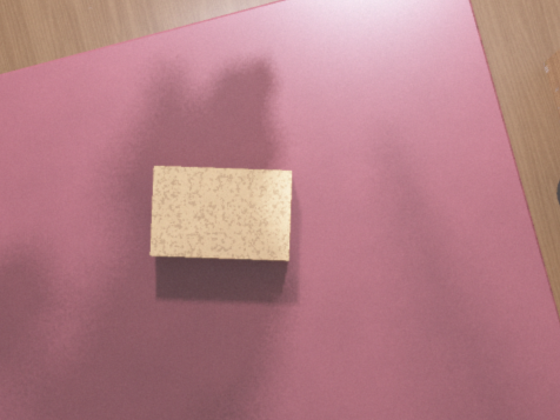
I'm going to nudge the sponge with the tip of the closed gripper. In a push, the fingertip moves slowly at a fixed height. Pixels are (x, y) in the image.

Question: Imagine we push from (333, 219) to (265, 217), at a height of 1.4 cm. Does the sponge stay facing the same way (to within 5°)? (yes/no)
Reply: yes
